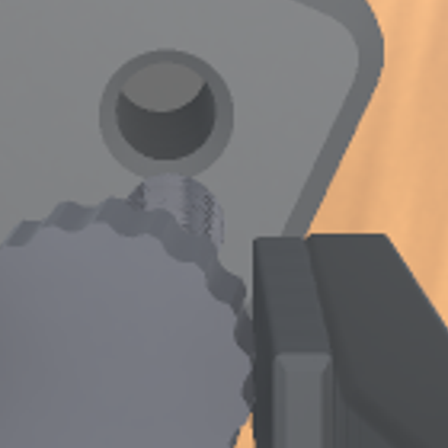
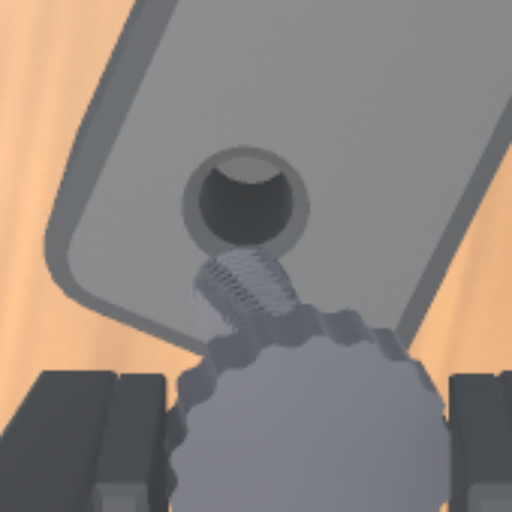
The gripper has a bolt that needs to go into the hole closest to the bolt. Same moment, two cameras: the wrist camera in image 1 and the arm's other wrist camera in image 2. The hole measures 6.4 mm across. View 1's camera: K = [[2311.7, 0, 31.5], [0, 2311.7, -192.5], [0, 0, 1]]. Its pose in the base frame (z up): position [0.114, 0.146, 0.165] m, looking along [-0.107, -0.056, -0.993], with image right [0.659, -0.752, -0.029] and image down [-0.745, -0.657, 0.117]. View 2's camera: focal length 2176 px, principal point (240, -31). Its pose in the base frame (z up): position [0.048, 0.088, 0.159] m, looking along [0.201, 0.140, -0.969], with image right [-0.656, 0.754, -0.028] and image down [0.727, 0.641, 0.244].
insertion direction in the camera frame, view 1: [0.03, -0.12, 0.99]
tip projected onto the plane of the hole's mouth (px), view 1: (164, 138)
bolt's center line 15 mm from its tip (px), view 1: (127, 311)
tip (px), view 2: (240, 290)
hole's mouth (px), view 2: (245, 207)
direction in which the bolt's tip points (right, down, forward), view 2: [-0.15, -0.24, 0.96]
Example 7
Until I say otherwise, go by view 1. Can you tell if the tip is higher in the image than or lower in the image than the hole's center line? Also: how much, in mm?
1.5 mm lower
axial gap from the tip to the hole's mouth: 18.1 mm
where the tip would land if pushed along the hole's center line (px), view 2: (247, 186)
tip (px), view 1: (173, 222)
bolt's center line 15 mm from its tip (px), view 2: (284, 398)
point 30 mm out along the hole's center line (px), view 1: (183, 263)
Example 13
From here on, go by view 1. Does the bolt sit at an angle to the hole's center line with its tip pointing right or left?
right
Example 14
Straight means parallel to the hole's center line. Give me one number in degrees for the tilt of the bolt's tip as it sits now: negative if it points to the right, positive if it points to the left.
-10°
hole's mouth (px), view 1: (166, 116)
